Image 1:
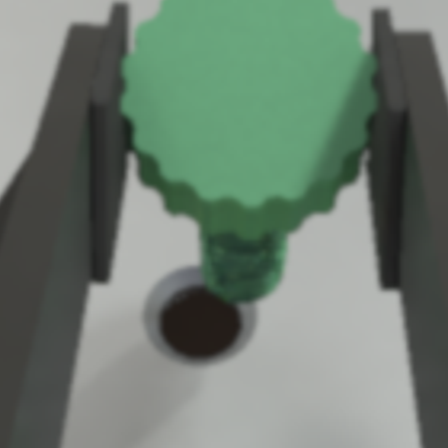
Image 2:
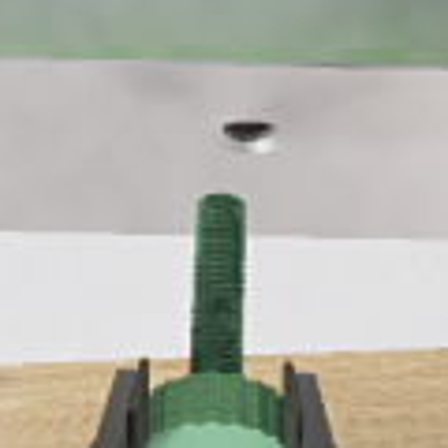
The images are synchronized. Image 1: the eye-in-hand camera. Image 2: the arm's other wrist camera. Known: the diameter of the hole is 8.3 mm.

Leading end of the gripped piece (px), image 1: (242, 264)
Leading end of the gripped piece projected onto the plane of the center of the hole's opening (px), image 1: (241, 329)
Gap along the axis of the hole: 12.2 mm
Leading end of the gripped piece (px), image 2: (220, 206)
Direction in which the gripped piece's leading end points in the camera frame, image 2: [0.03, -0.90, 0.44]
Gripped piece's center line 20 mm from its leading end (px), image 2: (217, 321)
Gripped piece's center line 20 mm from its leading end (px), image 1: (245, 184)

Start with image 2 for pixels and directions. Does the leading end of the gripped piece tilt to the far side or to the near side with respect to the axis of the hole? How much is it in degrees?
11° to the far side

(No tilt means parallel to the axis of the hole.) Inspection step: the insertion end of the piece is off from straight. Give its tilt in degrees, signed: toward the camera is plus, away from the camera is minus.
-11°
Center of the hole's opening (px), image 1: (200, 314)
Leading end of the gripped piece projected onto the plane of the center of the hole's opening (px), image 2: (222, 132)
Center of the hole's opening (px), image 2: (248, 137)

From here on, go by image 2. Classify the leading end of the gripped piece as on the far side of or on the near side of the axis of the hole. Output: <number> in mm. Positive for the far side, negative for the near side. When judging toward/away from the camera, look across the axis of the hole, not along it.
-1.5

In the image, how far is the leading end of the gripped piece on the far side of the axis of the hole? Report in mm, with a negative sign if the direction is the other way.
-1.5
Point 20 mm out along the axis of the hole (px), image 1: (198, 204)
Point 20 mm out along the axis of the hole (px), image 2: (246, 258)

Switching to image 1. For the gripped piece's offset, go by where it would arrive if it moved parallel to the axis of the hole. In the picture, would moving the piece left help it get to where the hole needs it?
Yes

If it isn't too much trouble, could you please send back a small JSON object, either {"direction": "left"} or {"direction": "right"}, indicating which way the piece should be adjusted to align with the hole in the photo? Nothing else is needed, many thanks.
{"direction": "left"}
